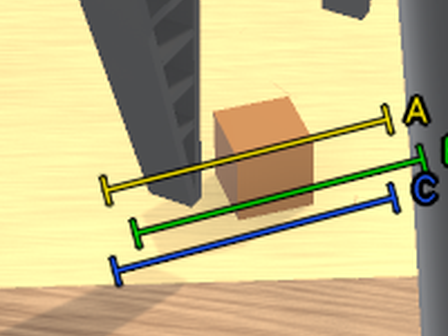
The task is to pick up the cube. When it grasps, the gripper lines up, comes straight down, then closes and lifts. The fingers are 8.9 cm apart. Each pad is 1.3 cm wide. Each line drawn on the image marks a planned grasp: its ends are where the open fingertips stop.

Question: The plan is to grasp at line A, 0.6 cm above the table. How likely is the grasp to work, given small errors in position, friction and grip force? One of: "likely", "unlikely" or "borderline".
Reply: likely
